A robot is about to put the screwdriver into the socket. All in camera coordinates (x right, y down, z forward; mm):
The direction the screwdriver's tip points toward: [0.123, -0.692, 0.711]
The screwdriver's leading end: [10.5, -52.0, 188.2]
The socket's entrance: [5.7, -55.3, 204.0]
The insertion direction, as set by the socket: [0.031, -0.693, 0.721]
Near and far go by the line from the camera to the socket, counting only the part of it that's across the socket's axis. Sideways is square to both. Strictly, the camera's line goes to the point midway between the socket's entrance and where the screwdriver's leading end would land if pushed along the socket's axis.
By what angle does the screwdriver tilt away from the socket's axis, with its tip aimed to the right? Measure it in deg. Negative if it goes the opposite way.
+5

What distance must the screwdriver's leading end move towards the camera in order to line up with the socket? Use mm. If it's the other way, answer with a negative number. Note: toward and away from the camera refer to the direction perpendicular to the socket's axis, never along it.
-8

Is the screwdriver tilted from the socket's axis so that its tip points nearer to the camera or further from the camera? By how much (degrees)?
0°

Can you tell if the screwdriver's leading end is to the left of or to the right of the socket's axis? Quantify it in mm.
5 mm right
